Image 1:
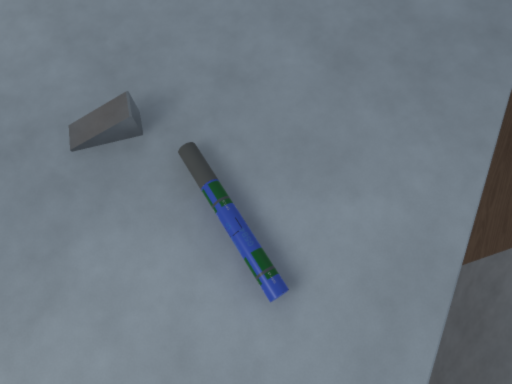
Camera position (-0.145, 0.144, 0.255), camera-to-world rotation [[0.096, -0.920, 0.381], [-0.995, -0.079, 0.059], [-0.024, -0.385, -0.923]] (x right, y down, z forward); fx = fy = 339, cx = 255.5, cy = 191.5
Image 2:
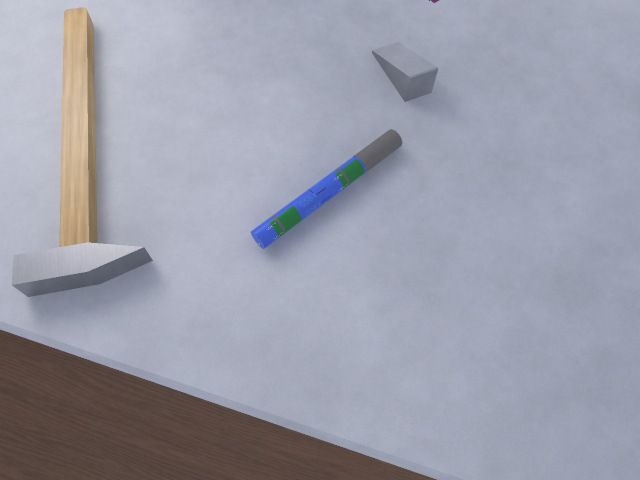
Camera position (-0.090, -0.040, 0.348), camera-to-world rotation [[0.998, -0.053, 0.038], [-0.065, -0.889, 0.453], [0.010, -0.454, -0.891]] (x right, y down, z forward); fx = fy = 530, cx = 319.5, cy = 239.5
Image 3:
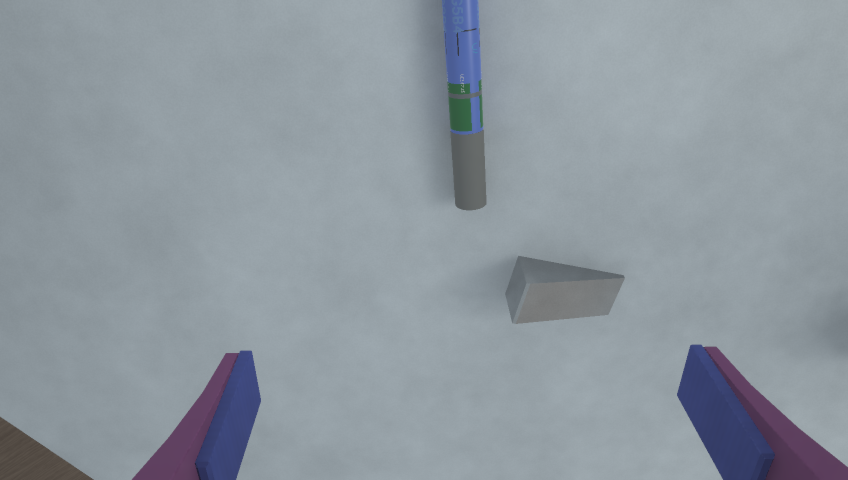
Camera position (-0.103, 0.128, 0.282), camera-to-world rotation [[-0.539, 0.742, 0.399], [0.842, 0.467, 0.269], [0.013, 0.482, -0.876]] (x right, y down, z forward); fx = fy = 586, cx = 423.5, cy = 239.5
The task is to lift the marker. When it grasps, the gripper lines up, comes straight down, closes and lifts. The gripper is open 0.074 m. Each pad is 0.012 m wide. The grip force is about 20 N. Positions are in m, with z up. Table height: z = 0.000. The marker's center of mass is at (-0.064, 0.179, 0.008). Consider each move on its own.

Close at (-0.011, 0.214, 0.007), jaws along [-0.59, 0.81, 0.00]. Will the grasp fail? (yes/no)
no

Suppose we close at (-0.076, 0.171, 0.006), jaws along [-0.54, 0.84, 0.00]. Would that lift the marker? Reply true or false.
true

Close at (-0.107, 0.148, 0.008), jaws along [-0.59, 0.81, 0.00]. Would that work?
Yes.

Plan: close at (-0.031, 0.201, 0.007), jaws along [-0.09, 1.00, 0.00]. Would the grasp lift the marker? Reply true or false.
true

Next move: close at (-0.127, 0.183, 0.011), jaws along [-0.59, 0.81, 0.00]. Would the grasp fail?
Yes.
